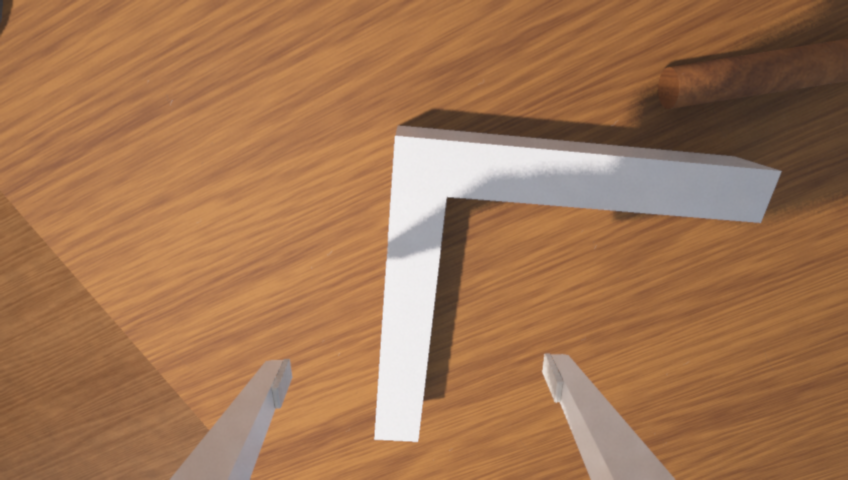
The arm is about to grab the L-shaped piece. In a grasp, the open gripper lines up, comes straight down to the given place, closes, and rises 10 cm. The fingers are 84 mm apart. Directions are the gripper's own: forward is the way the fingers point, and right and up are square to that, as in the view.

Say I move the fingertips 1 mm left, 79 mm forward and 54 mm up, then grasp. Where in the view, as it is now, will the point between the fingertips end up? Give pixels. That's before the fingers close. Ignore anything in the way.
(412, 154)

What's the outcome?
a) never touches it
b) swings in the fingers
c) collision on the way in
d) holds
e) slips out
c
